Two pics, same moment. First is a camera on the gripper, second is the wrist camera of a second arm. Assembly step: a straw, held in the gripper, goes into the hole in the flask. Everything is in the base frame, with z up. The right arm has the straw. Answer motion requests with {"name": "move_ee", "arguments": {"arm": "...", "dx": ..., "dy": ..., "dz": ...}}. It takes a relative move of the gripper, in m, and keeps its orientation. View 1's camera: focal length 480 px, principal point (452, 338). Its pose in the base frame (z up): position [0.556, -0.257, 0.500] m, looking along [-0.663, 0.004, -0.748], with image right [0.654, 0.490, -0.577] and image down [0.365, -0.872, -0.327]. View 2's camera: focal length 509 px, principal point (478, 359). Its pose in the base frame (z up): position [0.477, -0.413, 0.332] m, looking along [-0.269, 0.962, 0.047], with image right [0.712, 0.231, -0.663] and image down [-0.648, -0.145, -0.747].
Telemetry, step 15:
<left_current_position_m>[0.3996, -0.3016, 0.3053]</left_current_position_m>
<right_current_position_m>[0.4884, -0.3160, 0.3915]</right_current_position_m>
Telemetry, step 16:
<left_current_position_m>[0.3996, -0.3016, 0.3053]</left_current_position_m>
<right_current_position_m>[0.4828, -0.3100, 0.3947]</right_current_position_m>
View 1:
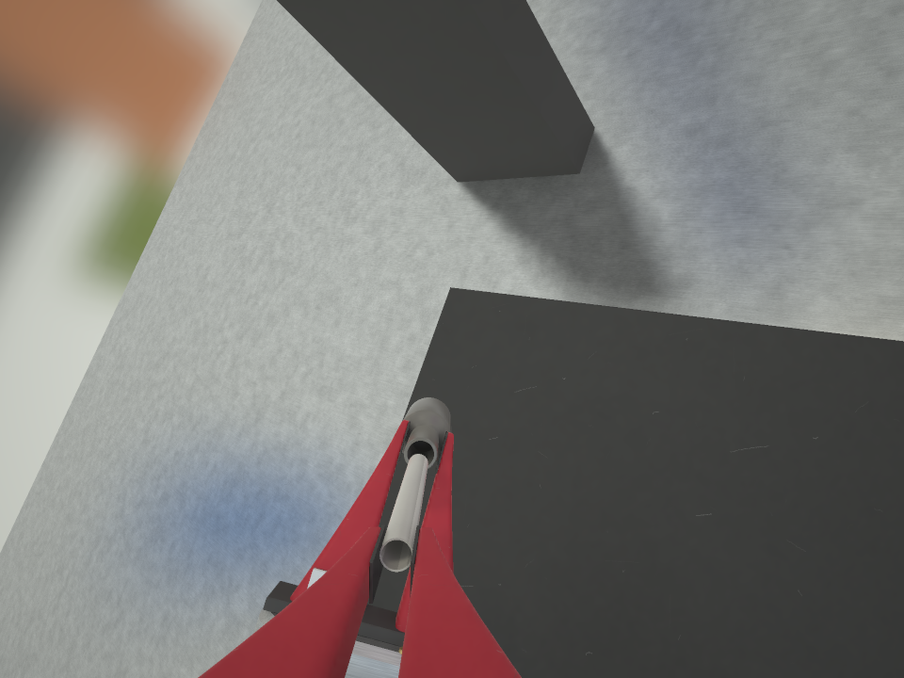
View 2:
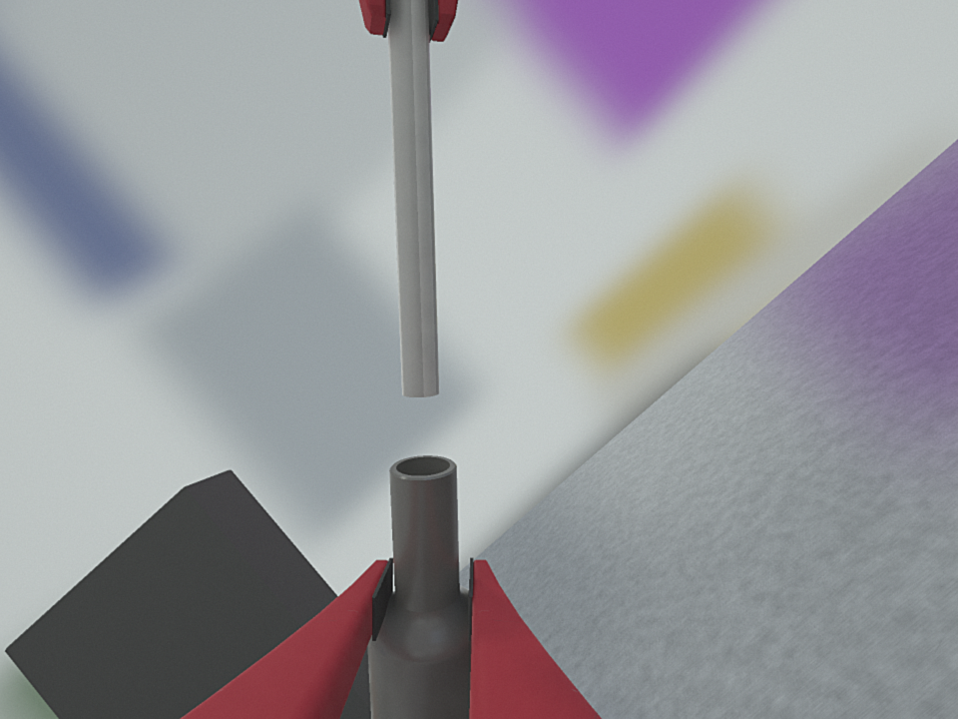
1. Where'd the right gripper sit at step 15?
[0.4884, -0.3160, 0.3915]
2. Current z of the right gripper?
0.3947
